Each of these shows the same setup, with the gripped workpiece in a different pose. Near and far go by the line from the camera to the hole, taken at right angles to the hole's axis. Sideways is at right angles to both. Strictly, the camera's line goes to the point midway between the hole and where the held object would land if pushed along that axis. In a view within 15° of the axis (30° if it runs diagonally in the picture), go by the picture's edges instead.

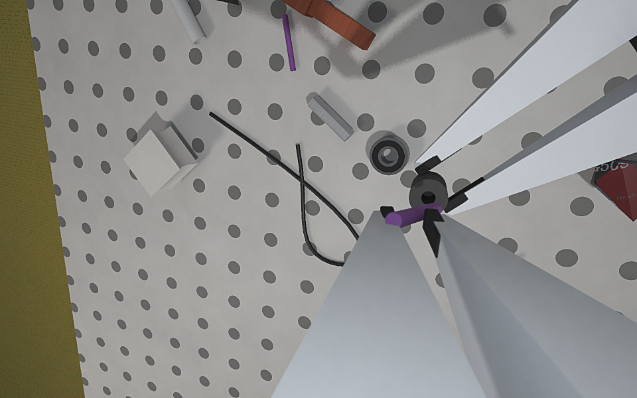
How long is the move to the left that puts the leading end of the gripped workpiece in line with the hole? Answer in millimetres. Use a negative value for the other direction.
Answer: +3.2

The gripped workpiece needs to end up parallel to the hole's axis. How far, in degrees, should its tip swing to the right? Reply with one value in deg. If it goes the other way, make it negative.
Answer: -15.6

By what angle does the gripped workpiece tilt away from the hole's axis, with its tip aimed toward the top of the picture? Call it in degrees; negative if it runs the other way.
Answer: -8.4

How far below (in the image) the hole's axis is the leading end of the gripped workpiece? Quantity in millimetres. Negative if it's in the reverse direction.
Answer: +0.5
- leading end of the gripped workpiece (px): (435, 208)
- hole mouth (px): (428, 198)
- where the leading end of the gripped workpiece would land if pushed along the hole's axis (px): (435, 199)

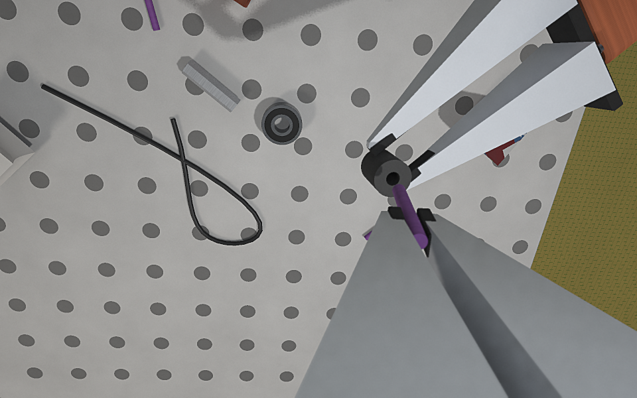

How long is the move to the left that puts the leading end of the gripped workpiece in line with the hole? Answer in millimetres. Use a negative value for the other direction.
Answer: -1.7

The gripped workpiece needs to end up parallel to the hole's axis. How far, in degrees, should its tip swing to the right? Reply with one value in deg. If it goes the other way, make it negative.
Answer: -12.7

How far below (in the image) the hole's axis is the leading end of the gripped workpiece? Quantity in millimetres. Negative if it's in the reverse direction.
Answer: +1.1
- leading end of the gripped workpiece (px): (398, 190)
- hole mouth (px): (393, 178)
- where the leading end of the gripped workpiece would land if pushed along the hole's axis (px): (389, 181)

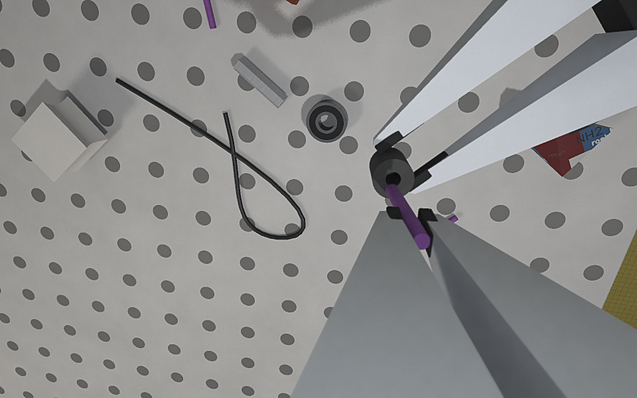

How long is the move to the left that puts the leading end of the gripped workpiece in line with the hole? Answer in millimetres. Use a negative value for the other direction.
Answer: -2.0

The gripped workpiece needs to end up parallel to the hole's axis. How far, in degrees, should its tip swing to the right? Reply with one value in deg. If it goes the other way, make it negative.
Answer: +4.0

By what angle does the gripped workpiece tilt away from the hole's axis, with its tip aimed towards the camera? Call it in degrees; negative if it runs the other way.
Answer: +1.6

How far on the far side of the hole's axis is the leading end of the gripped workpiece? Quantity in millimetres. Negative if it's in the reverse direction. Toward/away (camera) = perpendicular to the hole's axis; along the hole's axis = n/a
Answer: +4.0
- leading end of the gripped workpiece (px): (391, 189)
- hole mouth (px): (393, 179)
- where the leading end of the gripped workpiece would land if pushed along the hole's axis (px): (391, 189)

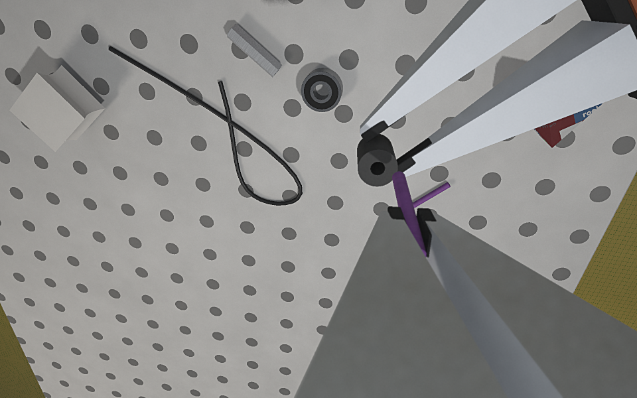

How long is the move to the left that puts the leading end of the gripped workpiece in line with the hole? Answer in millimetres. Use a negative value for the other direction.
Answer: +7.7

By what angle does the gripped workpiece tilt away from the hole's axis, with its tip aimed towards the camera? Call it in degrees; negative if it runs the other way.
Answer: +5.5
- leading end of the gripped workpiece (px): (398, 177)
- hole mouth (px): (377, 168)
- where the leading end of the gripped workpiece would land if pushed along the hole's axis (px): (395, 167)

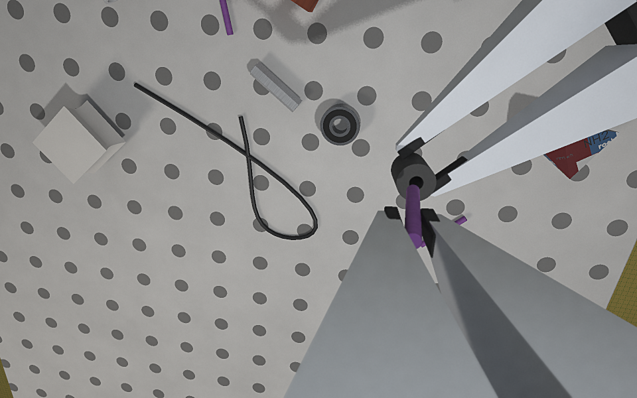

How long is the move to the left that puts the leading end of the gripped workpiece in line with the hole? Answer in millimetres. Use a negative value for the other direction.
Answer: -2.7

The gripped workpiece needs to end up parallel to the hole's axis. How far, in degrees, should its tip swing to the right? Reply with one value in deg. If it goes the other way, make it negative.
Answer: -7.5

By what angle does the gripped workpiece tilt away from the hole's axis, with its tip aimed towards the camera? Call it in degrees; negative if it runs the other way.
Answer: -4.4
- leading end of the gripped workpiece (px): (412, 190)
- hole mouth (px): (416, 183)
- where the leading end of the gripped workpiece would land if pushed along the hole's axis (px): (409, 183)

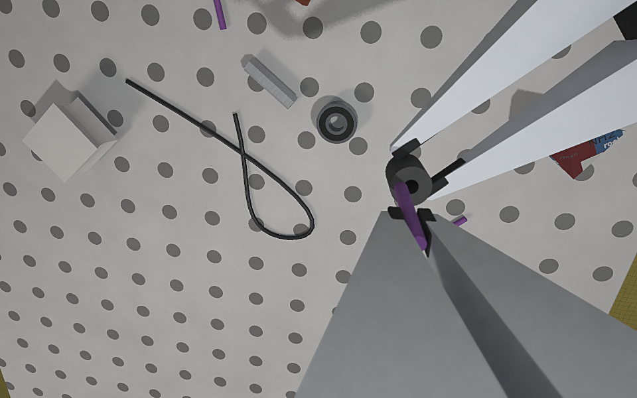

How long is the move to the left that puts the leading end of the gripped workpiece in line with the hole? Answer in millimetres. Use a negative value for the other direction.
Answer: -4.0

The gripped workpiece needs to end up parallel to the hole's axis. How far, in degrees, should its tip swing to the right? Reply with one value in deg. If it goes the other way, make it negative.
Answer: -1.3

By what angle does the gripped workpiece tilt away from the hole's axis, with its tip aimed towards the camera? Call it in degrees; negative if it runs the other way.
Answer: +1.0
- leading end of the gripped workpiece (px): (400, 187)
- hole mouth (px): (411, 186)
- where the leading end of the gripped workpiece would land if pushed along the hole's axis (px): (400, 187)

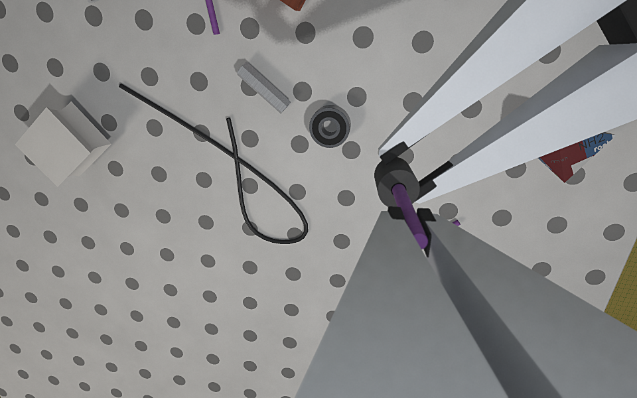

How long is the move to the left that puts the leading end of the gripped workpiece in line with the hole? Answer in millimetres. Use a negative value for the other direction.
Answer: 0.0

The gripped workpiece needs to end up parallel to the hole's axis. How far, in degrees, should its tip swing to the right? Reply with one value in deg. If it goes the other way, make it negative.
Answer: 0.0

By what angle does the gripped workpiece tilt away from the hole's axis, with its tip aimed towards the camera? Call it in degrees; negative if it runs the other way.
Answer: 0.0

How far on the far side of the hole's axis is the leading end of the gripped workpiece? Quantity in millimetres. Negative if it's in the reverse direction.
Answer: 0.0
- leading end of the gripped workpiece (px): (398, 190)
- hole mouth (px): (398, 189)
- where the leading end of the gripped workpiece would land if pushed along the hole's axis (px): (398, 189)
